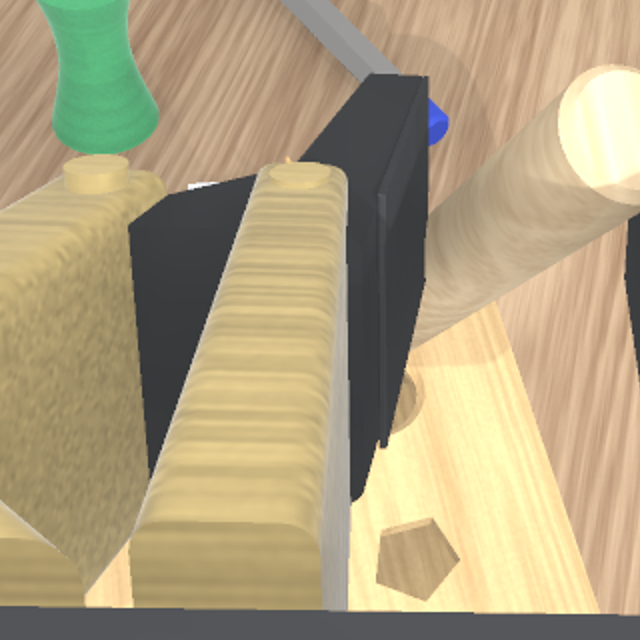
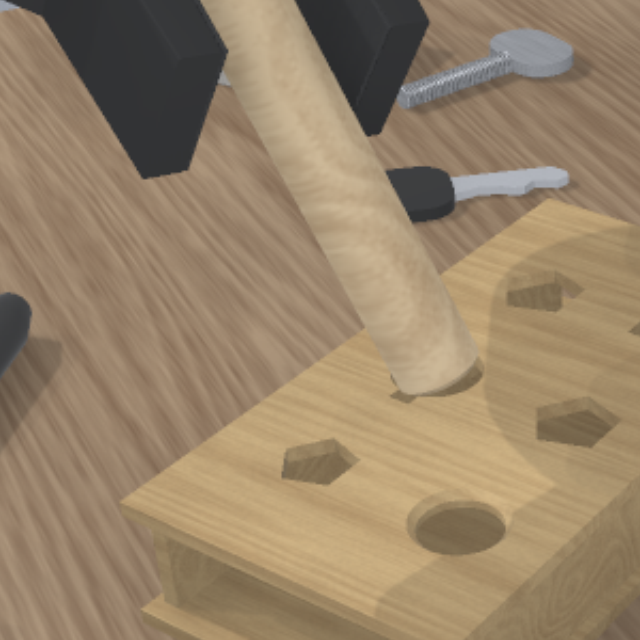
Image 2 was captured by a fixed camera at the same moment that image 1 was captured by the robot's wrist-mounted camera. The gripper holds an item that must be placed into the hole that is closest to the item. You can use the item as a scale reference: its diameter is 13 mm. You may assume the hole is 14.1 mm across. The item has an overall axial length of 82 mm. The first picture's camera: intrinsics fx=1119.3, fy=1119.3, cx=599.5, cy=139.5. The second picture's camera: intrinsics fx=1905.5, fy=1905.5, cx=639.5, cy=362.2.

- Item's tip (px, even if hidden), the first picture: [381, 317]
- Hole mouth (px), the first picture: [374, 391]
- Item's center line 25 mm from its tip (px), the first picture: [433, 278]
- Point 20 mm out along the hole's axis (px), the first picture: [381, 326]
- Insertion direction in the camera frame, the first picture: [-0.20, 0.66, 0.73]
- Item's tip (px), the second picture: [441, 374]
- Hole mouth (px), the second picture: [460, 521]
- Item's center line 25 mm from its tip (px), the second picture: [364, 230]
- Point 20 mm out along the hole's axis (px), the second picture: [452, 414]
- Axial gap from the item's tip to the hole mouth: 26.1 mm
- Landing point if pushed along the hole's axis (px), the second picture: [452, 514]
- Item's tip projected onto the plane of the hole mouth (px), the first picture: [372, 403]
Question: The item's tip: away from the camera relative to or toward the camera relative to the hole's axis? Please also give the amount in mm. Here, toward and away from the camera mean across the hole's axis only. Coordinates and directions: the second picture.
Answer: 1.9 mm away
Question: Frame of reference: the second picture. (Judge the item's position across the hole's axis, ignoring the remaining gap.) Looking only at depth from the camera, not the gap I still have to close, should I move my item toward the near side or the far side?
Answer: Toward the near side.
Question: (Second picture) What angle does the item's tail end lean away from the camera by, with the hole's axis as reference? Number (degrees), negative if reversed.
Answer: 9.2
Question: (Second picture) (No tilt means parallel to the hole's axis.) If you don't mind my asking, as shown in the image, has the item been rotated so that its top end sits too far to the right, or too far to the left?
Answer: Its top end sits 22.1° too far to the left.
